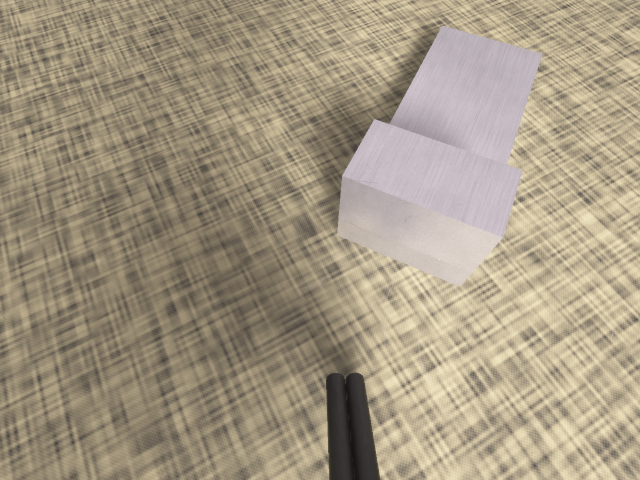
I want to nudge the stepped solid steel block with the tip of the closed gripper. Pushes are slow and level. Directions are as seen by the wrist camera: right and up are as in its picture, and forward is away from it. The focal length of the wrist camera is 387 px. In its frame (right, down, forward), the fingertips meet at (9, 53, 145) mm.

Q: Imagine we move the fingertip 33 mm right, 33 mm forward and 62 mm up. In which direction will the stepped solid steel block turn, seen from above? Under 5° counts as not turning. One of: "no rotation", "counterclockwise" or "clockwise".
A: no rotation
